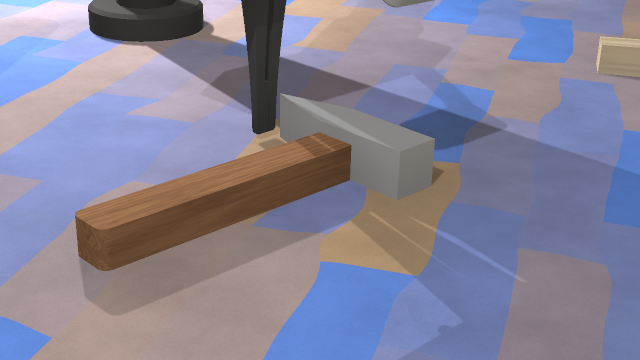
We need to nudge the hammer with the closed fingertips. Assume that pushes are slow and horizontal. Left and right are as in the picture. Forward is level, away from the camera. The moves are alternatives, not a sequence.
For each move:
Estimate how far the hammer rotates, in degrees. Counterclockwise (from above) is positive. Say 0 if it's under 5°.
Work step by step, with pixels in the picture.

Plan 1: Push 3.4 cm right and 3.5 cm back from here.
Center of mass: [346, 149]
Path: [263, 131] to [322, 156]
Looking along the push, its line passes 0.1 cm right of the center of mass.
The fingertip meets that side 74° from head-on, so it slides along it, and the force ends up left of the center of mass.
That turns it clockwise.
Answer: -14

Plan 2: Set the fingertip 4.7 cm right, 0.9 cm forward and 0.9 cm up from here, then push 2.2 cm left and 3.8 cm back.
Center of mass: [346, 149]
Path: [345, 112] to [306, 136]
Looking along the push, its line passes 2.7 cm right of the center of mass.
Pushing on the right turns it counterclockwise.
Answer: 25

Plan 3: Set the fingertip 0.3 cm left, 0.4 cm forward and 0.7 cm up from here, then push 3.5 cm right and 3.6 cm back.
Center of mass: [346, 149]
Path: [259, 117] to [319, 142]
The line of the push goes through the center of mass.
The fingertip meets that side 74° from head-on, so it slides along it, and the force ends up left of the center of mass.
That turns it clockwise.
Answer: -13

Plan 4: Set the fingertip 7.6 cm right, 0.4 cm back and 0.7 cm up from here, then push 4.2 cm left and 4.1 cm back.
Center of mass: [346, 149]
Path: [397, 125] to [323, 150]
Looking along the push, its line passes 1.0 cm right of the center of mass.
Pushing on the right turns it counterclockwise.
Answer: 25

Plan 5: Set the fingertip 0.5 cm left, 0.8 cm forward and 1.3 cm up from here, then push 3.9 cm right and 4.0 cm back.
Center of mass: [346, 149]
Path: [256, 104] to [324, 130]
Looking along the push, its line passes 0.2 cm left of the center of mass.
The fingertip meets that side 73° from head-on, so it slides along it, and the force ends up left of the center of mass.
That turns it clockwise.
Answer: -7
